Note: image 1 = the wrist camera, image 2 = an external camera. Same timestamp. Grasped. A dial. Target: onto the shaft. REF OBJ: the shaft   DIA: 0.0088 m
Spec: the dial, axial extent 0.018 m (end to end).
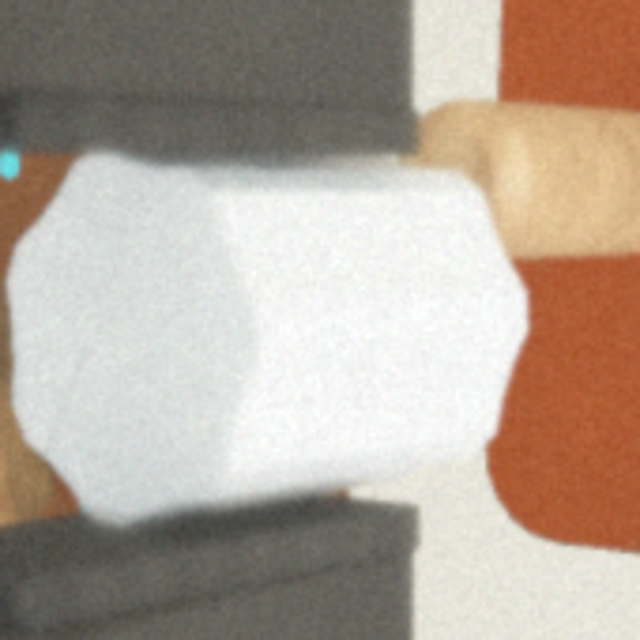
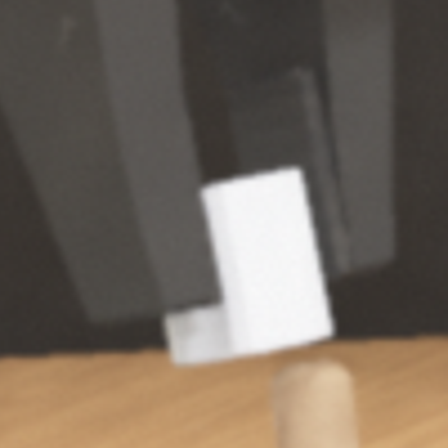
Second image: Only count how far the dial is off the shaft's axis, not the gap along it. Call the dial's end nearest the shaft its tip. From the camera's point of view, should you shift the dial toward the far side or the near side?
The far side

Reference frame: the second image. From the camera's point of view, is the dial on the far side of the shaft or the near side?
The near side

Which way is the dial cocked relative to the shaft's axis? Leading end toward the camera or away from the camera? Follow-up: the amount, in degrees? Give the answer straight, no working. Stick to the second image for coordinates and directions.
toward, 5°

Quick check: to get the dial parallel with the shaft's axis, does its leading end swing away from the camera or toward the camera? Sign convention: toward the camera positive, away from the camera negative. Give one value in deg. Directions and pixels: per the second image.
-5

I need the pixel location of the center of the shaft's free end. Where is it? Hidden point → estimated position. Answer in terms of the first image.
(447,179)

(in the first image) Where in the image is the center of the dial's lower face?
(402,316)

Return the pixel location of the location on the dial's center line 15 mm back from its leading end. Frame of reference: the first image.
(178,333)

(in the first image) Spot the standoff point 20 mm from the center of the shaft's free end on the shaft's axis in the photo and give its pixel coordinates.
(190,174)

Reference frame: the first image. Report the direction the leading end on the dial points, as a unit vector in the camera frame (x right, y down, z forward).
[0.54, 0.00, 0.84]

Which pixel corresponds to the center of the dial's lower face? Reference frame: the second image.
(252,351)

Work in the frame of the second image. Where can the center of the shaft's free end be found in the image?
(308,366)

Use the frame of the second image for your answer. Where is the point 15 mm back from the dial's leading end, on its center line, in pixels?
(224,213)

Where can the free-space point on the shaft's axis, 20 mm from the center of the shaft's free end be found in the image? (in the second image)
(289,182)

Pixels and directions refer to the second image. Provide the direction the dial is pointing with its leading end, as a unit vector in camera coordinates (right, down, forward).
[0.20, 0.98, -0.01]

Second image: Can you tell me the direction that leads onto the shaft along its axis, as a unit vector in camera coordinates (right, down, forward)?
[0.11, 0.99, 0.08]

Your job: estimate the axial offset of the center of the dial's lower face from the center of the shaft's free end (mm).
2.8 mm

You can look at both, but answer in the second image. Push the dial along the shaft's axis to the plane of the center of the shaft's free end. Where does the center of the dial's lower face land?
(255,376)

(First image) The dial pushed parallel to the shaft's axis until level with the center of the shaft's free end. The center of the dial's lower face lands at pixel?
(433,313)
